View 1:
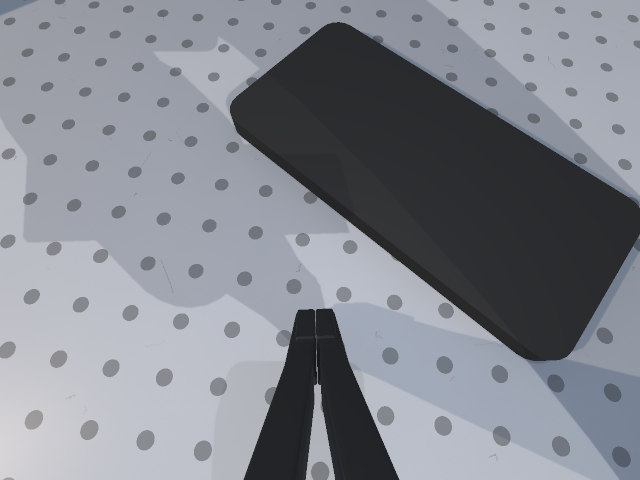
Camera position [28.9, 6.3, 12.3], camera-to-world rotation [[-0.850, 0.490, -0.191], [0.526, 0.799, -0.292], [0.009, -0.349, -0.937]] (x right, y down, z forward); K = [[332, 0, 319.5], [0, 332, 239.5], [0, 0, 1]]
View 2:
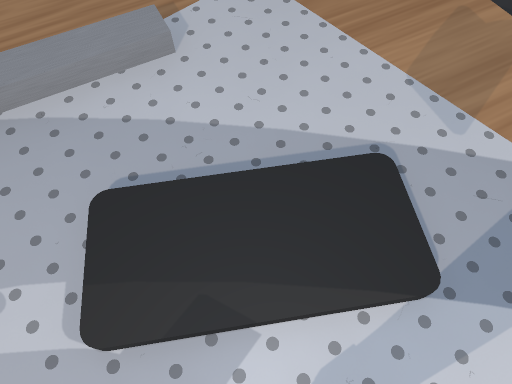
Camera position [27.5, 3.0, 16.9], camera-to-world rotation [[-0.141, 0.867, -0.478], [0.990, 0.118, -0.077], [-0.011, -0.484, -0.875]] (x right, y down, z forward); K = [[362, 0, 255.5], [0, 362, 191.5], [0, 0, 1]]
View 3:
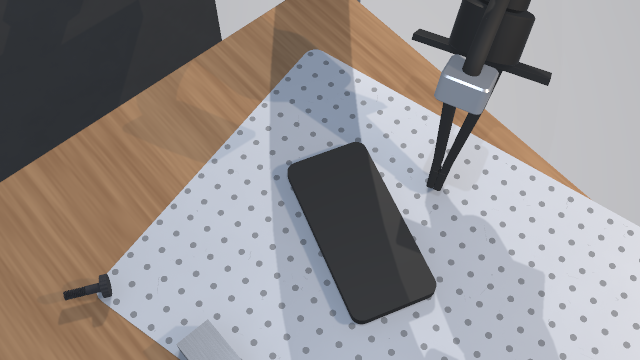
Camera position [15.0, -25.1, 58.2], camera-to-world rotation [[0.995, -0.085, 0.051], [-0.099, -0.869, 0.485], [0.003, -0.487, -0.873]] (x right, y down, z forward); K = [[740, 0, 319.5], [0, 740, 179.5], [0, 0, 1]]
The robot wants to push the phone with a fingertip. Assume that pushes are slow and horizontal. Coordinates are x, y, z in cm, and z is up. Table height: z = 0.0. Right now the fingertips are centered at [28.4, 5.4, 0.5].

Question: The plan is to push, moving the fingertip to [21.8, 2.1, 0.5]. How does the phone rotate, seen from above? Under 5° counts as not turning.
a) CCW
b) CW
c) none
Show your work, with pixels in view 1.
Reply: The push goes from [315, 330] to [411, 172].
In view 1, it goes mostly up.
The center of mass is at [420, 164].
The push's line passes through the center of mass.
Pushing up, through the center of mass, slides it with almost no turn.
Answer: c

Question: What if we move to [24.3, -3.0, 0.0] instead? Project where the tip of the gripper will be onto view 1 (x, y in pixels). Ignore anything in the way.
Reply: [297, 121]

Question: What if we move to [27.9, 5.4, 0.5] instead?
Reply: [327, 322]
